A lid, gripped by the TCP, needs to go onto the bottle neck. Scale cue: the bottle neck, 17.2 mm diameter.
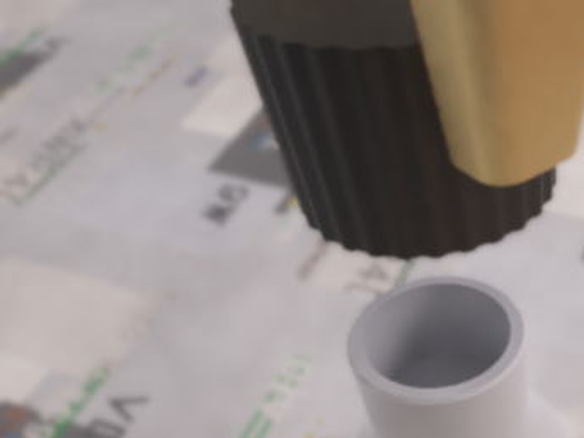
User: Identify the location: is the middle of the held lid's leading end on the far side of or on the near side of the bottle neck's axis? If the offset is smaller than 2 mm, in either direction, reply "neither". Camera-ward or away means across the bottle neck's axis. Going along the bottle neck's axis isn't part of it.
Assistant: far side
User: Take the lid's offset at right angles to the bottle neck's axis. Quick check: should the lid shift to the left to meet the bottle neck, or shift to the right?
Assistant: It should shift to the left.
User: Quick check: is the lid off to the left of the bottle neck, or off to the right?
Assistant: It's off to the right.
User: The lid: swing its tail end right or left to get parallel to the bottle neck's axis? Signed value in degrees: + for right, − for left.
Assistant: 1
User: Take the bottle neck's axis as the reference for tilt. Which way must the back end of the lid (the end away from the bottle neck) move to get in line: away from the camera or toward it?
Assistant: Toward it
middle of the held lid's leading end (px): [429, 181]
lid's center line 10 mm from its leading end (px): [408, 61]
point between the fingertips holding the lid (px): [397, 91]
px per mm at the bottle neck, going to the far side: 7.4
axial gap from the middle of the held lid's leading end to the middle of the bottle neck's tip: 11.4 mm
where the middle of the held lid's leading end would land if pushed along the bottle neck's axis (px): [445, 283]
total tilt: 2 degrees
